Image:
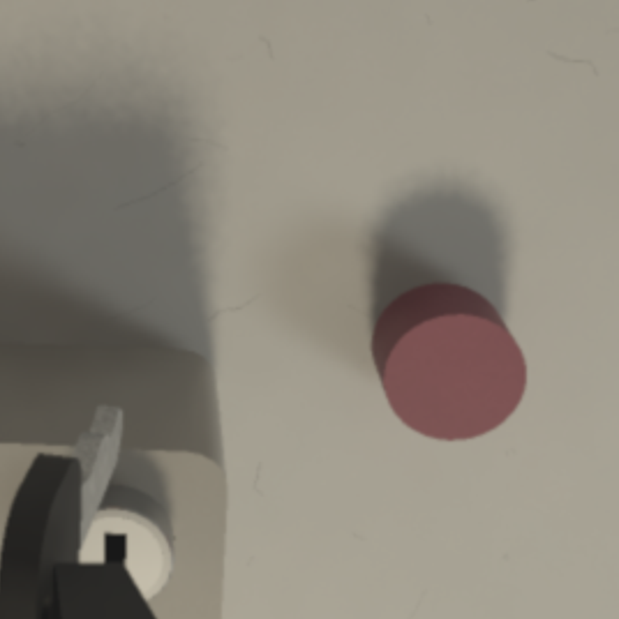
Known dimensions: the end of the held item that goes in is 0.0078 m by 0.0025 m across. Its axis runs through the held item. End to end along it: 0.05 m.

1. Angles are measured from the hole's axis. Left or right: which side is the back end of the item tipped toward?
Left
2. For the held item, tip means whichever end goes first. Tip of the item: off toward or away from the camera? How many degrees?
Away, 3°
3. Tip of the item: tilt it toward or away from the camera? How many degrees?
Toward, 3°
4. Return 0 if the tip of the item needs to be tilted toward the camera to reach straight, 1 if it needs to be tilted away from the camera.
0
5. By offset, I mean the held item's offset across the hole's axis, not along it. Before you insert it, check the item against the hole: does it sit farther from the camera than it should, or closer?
Closer
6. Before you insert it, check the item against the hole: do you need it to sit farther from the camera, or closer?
Farther
